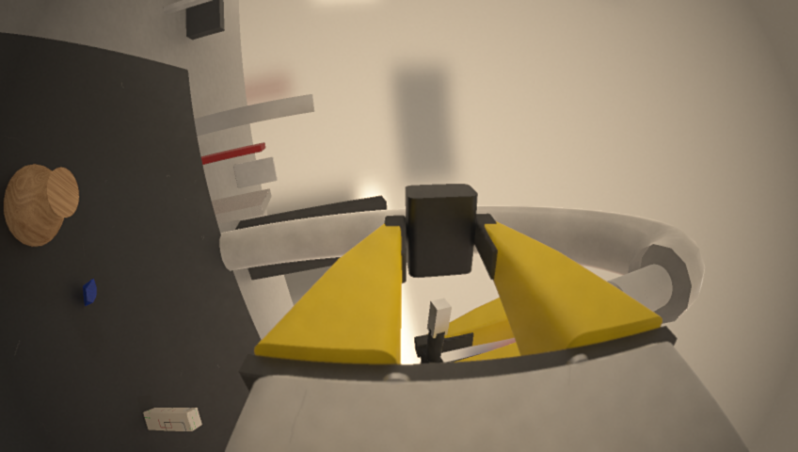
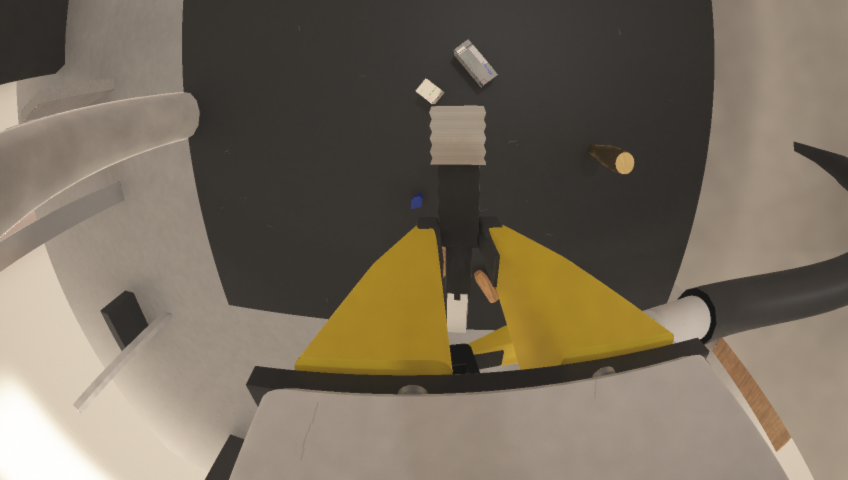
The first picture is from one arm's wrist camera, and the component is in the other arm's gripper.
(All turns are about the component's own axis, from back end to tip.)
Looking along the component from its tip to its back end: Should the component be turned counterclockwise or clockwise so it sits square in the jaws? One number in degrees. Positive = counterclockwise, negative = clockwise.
-10
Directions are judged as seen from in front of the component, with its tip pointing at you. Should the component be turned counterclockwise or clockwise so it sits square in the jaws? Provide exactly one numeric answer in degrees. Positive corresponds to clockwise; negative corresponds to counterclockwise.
10
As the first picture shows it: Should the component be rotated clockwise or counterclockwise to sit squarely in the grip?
Clockwise
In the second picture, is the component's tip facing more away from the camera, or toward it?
Away
